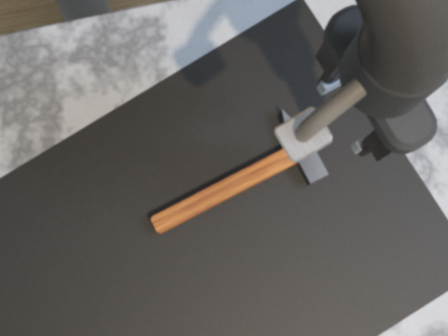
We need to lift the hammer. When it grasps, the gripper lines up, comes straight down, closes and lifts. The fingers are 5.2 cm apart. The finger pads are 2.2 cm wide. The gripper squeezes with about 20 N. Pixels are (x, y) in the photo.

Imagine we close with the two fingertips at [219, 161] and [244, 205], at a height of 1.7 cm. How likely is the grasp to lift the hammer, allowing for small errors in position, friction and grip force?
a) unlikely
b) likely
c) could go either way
c
